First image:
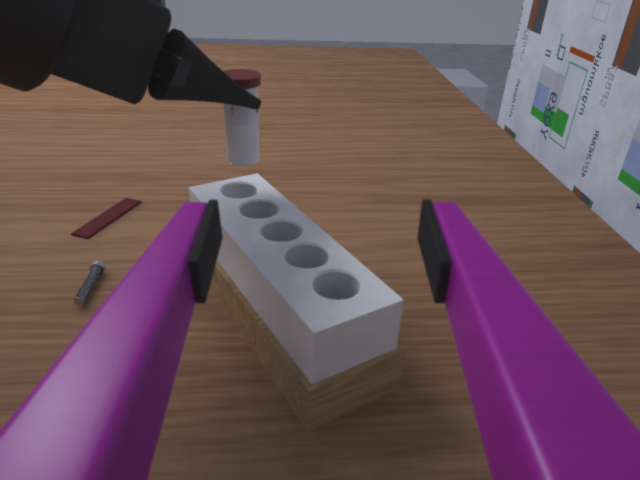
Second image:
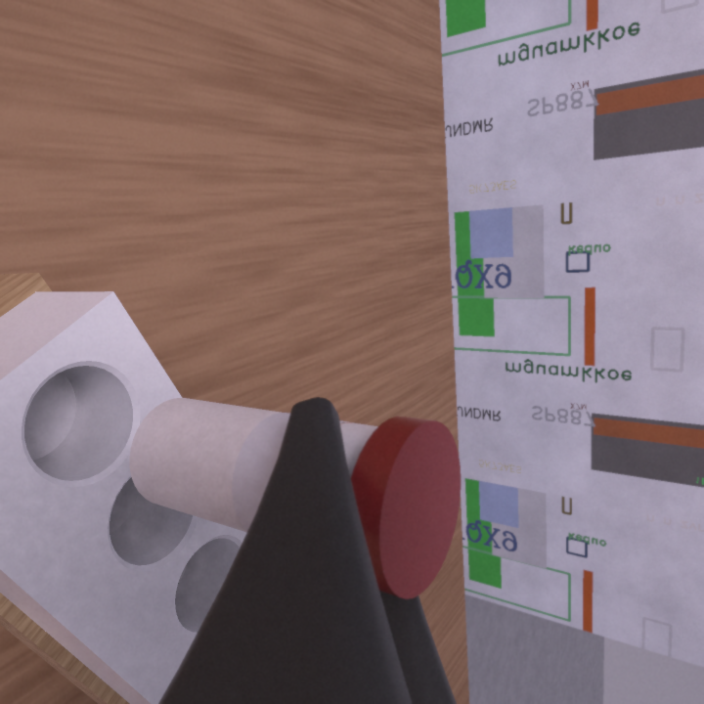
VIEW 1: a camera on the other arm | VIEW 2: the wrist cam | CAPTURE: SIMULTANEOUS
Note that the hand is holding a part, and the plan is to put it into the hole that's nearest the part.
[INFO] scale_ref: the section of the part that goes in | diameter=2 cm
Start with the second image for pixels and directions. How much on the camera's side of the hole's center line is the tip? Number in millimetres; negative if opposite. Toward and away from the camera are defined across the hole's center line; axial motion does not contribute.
-4.8
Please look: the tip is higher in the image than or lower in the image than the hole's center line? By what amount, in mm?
Lower, 1.4 mm
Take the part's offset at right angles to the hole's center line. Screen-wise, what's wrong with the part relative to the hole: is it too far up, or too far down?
It's too far down on the screen.
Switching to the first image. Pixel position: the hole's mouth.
(239, 189)
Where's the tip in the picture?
(243, 160)
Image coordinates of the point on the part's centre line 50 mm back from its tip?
(239, 79)
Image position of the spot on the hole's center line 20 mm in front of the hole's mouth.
(238, 160)
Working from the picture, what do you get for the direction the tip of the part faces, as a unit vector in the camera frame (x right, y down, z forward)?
[-0.04, 0.85, 0.52]
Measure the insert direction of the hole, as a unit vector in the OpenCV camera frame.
[-0.04, 0.85, 0.52]
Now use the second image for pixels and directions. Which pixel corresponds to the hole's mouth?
(86, 423)
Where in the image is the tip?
(172, 450)
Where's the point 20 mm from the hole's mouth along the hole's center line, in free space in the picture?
(148, 437)
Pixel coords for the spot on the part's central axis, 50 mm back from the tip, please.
(406, 503)
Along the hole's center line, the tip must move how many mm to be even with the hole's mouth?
21.8 mm
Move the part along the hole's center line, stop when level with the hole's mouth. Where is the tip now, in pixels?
(104, 434)
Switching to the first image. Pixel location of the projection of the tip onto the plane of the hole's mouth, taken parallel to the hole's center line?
(244, 192)
